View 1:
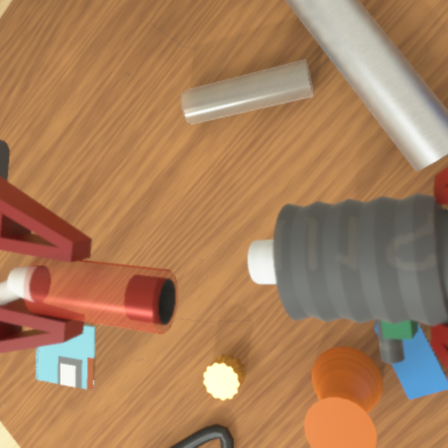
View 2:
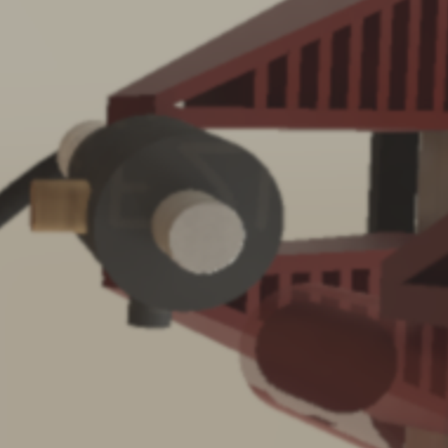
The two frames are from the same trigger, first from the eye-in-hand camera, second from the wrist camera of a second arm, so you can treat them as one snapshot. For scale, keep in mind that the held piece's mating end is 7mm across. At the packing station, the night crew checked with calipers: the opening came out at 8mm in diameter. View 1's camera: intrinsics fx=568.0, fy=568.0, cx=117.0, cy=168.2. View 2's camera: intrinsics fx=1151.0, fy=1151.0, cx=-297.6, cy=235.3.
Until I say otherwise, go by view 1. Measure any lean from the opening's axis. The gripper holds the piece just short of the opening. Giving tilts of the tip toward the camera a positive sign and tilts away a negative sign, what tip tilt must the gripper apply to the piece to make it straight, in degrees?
+9.5°
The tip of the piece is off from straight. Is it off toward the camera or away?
away
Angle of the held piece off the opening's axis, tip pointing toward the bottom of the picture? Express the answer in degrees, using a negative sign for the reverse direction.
+5.8
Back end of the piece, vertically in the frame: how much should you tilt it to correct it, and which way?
5.8°, down
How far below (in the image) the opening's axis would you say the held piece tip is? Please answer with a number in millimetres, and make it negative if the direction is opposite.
-8.3
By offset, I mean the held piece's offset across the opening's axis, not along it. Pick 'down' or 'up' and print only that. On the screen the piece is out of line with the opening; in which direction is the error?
up
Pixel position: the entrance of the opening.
[167, 301]
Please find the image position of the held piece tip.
[256, 261]
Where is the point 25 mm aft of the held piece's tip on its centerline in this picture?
[426, 258]
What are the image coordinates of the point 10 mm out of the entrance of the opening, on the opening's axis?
[223, 309]
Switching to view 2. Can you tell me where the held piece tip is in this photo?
[206, 237]
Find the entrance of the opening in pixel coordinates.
[303, 348]
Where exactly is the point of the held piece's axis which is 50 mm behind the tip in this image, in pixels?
[103, 162]
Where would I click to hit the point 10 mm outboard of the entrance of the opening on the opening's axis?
[246, 329]
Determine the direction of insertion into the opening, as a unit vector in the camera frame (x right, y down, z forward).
[0.00, 0.08, -1.00]
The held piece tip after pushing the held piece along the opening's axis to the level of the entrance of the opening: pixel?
[284, 251]
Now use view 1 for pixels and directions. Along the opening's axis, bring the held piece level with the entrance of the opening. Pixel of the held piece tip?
[172, 253]
